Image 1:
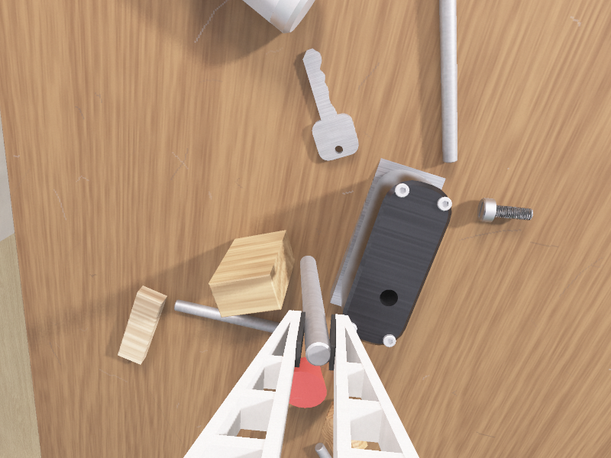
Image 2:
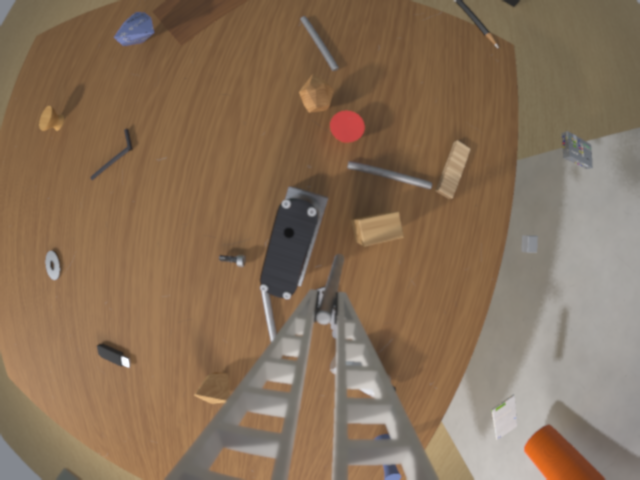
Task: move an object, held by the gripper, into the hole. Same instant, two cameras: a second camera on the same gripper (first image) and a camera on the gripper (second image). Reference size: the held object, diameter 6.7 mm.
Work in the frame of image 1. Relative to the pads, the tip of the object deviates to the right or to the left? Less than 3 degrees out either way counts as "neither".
left
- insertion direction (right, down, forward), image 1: [0.06, -0.25, 0.96]
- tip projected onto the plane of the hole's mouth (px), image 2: (339, 256)
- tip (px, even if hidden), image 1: (307, 262)
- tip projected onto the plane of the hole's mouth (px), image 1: (308, 260)
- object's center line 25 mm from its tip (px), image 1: (310, 283)
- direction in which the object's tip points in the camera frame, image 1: [-0.03, -0.23, 0.97]
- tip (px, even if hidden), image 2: (339, 258)

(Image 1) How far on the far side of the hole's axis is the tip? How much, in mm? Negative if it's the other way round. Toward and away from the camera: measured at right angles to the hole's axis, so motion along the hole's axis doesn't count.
-20.1

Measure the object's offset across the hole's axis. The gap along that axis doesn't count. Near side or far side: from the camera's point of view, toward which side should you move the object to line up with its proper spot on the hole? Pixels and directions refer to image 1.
Far side
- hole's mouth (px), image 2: (288, 232)

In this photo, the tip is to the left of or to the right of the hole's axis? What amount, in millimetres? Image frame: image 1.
32.9 mm left

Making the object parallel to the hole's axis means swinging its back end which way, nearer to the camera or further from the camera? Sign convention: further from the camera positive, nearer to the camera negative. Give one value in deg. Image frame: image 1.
1

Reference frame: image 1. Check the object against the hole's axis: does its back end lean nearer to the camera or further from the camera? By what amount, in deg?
1 degree nearer
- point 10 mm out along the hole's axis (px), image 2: (286, 236)
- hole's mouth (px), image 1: (388, 297)
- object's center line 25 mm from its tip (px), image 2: (335, 272)
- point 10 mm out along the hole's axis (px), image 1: (391, 307)

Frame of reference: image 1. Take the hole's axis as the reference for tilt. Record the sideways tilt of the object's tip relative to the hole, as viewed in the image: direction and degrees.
Left, 6°
